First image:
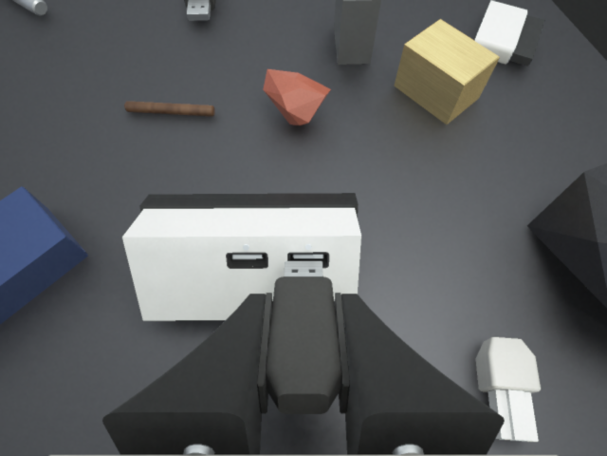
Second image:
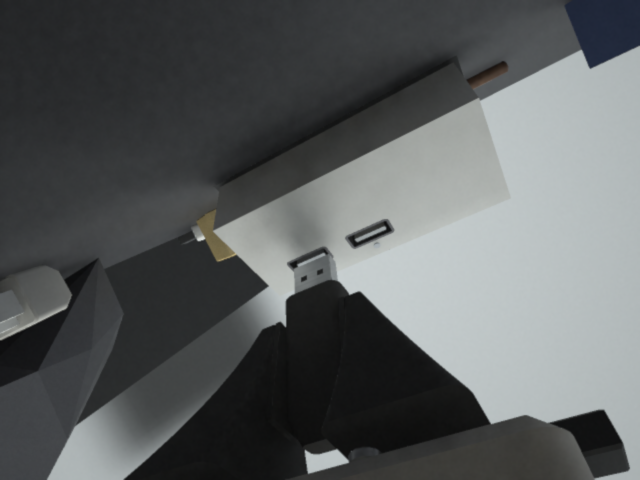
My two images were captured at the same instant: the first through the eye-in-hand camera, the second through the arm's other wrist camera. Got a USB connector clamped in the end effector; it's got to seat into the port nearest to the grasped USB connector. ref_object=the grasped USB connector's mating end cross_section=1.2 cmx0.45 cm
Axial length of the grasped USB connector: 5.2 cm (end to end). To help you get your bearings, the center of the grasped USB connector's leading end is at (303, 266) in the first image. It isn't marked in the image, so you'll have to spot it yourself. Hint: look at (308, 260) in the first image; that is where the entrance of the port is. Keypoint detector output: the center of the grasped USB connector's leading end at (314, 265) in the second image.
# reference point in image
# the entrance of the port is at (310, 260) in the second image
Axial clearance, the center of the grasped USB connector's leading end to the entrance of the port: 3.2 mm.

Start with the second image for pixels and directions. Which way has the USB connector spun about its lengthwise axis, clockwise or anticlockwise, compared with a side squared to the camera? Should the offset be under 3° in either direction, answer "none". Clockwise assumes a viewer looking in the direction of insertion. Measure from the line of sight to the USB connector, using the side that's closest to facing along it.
anticlockwise
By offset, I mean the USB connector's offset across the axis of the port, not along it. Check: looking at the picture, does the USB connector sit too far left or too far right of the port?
Too far right
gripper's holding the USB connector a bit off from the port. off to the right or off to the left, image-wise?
to the right
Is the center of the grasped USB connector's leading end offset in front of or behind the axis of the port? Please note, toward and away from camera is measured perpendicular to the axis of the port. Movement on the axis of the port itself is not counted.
in front
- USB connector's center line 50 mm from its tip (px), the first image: (303, 395)
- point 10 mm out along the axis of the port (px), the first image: (308, 278)
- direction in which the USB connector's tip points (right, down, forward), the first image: [0.00, -0.48, 0.88]
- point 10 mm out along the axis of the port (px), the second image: (311, 285)
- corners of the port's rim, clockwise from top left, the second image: (288, 263), (324, 247), (331, 257), (296, 272)
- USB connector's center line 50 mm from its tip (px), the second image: (328, 434)
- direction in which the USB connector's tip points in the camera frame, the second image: [-0.07, -0.69, 0.72]
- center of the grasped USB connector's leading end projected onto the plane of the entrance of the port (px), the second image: (314, 257)
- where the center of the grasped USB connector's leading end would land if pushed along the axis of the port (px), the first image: (303, 261)
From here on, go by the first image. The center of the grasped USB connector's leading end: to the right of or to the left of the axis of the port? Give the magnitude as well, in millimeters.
left, 2 mm
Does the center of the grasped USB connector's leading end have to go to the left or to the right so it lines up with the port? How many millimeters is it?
right, 2 mm
